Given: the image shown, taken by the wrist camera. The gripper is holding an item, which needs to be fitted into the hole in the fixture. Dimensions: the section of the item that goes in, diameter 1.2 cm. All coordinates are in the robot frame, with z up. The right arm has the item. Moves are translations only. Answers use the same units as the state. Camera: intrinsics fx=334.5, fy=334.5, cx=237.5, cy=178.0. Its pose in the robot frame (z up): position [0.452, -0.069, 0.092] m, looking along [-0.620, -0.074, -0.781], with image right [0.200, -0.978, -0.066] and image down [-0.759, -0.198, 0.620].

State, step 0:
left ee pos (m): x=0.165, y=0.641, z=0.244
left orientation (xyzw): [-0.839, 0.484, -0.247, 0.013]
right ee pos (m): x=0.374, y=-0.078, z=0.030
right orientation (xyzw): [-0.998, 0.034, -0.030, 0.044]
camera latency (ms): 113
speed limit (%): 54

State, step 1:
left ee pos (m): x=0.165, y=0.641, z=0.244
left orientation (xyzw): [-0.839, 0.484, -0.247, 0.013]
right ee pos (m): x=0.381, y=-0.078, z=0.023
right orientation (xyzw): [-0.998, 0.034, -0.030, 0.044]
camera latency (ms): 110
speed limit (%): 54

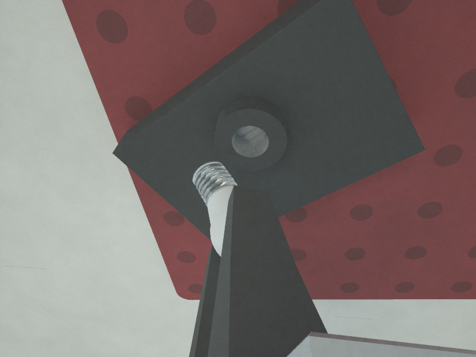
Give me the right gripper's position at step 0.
x=0.374, y=-0.078, z=0.030
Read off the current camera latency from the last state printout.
110 ms
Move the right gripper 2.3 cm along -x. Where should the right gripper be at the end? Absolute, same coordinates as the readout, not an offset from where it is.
x=0.358, y=-0.078, z=0.023
